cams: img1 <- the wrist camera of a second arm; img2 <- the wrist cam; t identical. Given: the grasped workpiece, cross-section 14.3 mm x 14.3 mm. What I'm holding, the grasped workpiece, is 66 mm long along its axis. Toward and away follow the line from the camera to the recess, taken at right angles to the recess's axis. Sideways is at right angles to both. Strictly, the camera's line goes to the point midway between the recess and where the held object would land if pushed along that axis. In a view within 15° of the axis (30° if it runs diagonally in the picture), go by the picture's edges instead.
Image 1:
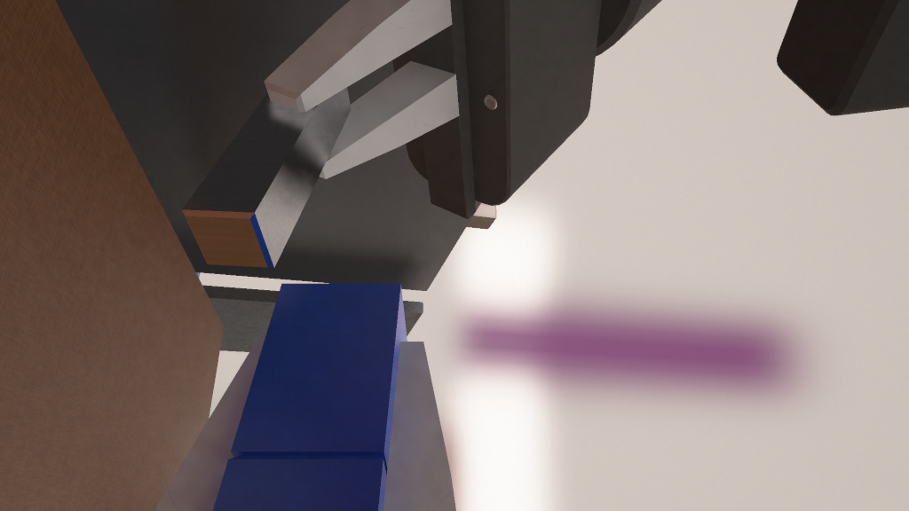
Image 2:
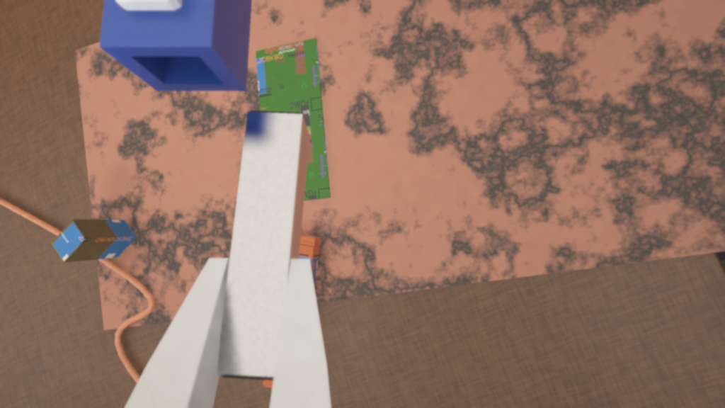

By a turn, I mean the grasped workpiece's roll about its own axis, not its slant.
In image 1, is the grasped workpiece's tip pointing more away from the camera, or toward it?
Toward
